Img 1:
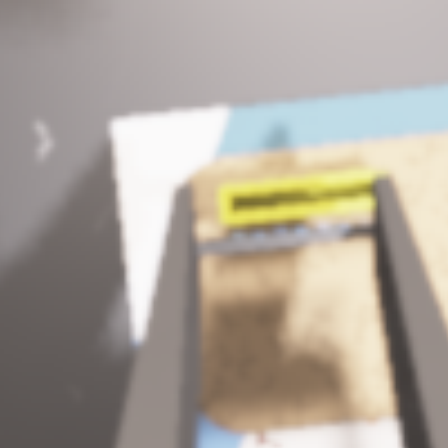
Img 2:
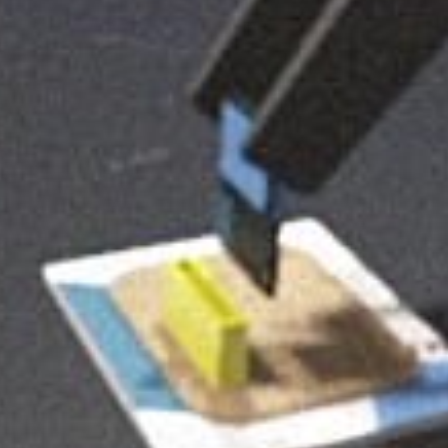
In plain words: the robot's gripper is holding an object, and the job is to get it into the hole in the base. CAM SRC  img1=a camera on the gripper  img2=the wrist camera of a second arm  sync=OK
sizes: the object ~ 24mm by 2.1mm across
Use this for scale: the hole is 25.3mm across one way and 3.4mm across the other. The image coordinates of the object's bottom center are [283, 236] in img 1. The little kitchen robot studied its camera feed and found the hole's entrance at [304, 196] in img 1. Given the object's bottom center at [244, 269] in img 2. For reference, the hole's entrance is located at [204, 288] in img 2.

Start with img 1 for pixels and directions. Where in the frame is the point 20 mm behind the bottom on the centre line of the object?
[285, 238]
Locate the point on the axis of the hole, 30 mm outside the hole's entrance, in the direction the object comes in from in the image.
[309, 184]
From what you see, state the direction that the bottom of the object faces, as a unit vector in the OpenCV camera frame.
[-0.05, 0.00, 1.00]
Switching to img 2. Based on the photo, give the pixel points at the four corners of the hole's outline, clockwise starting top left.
[172, 260], [188, 257], [240, 318], [223, 322]
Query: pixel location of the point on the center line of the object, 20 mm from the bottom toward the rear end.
[252, 173]
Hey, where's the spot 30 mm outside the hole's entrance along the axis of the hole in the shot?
[210, 144]
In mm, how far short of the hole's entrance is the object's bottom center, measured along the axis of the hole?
5 mm
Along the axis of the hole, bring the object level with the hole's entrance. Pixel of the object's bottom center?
[243, 292]
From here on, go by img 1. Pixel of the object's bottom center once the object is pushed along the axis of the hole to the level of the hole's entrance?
[283, 237]
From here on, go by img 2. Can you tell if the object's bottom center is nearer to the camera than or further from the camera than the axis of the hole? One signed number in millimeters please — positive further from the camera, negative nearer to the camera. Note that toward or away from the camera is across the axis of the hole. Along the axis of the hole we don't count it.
-1
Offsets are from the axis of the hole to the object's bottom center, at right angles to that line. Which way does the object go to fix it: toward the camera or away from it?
Away from the camera, 1 mm.
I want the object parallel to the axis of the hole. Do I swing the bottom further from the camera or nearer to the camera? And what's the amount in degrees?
1° further
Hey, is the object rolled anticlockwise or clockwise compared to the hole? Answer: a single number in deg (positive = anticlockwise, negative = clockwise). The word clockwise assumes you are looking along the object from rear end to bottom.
0
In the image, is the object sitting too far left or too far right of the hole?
Right
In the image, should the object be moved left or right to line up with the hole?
Left
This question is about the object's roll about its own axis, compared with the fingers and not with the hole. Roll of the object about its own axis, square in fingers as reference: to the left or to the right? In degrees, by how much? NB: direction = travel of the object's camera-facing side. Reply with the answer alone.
3° right
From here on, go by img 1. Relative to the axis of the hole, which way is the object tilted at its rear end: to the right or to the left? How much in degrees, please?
0°
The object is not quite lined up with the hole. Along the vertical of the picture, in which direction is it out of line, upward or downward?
Downward
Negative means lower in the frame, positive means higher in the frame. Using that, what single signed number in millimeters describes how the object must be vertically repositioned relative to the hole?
+7 mm
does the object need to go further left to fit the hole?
no
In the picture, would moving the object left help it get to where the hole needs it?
No
